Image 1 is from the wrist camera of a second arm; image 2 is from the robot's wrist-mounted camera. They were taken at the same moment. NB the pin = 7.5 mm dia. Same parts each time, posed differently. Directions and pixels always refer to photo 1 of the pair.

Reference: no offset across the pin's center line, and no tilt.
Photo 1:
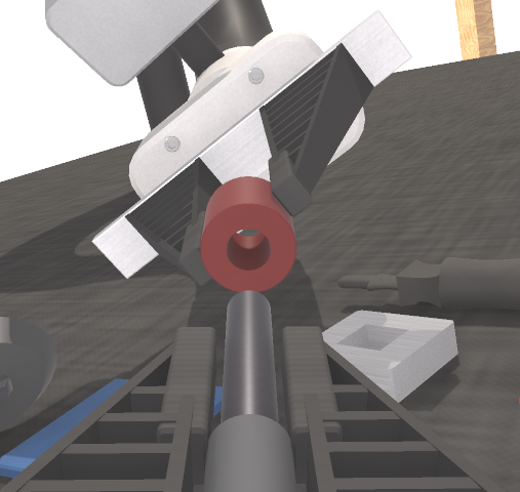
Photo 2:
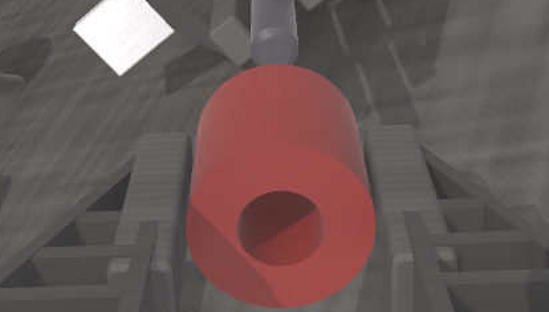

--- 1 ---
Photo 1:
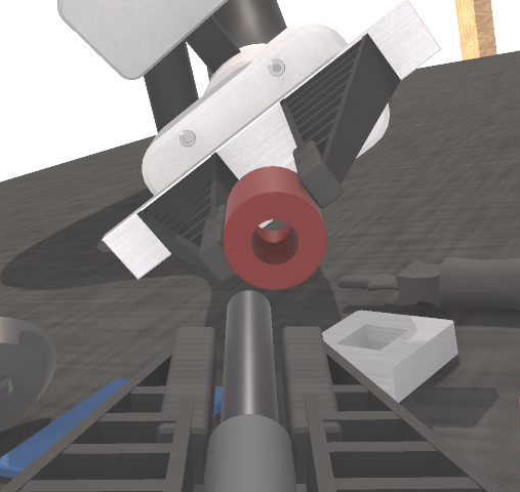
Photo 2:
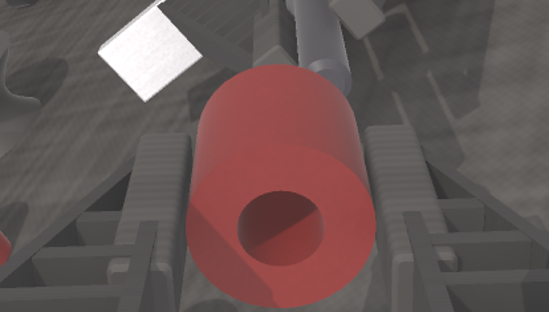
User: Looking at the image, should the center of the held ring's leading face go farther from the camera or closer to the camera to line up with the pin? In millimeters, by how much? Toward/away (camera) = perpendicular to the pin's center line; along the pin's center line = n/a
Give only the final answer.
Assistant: farther, 5 mm

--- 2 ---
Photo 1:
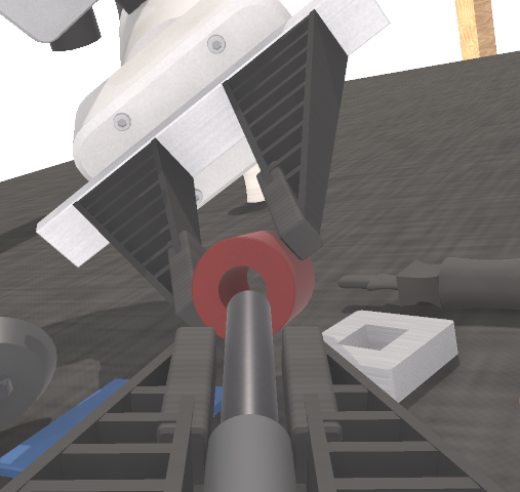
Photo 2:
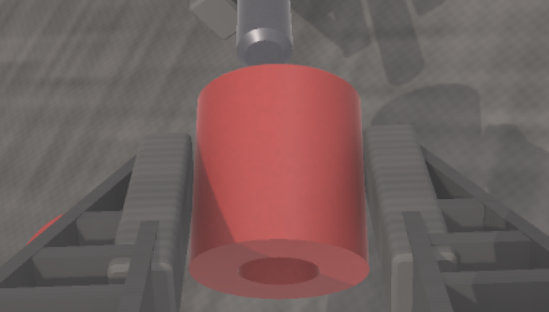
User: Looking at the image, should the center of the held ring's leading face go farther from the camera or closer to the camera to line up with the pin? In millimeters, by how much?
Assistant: closer, 1 mm

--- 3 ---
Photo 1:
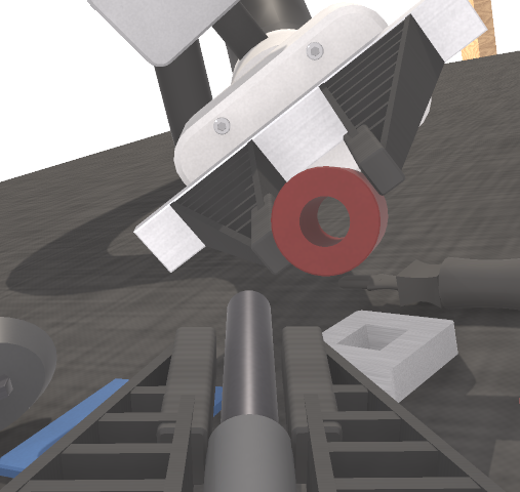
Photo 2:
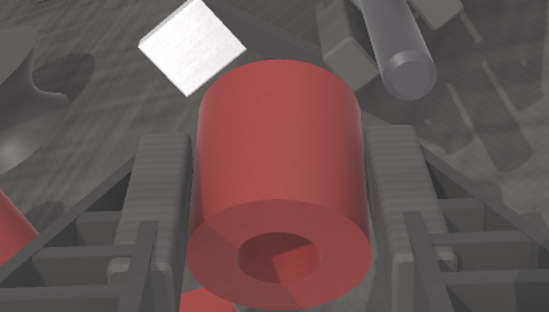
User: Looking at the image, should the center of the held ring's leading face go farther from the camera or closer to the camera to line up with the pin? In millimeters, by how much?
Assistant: farther, 10 mm
